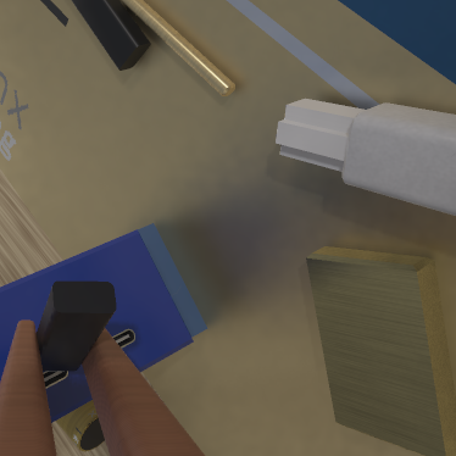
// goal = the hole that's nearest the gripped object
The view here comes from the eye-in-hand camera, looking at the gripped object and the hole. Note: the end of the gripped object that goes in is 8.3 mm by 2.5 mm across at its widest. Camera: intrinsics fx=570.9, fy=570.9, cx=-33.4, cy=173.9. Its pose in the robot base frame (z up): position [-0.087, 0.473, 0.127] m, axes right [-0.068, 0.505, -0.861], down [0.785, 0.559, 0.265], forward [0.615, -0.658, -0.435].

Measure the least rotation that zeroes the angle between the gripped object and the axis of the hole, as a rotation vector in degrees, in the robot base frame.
[-7, -11, -17]

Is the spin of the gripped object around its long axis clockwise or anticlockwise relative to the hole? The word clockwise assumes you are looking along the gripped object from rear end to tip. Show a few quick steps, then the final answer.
Across its tip, its midline runs from [34, 365] to [67, 366]
Matched to the hole, that would run from [36, 373] to [64, 358]
So it's rolled about 27° clockwise
Answer: clockwise

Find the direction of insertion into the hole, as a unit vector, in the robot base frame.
[0.85, -0.53, 0.00]

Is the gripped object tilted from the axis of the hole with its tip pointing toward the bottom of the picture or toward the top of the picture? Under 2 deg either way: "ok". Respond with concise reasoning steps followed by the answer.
Tip at [50, 366]
30 mm back along its center line: [69, 327]
If it were straight, that would be at [116, 355]
The difference has a component of 33.8 px toward the top of the picture
At about 5.08 px/mm, that's 33.8 / 5.08 = 6.7 mm
Its rear end leans asin(6.7 / 30) = 13° that way, so its tip points toward the bottom of the picture
Answer: down

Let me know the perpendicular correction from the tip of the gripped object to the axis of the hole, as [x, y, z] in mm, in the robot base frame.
[1.4, 2.2, 0.0]

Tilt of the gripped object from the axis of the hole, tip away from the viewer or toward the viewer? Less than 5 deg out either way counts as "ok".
away

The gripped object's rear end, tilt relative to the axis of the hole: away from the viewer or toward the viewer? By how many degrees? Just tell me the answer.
toward, 17 deg

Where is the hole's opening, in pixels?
[52, 376]

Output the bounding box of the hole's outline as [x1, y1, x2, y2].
[38, 365, 66, 387]

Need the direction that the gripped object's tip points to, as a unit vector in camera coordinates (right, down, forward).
[0.00, 0.55, 0.84]

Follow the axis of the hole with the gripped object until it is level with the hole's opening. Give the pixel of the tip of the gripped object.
[48, 366]

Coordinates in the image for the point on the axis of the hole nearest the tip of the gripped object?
[55, 376]
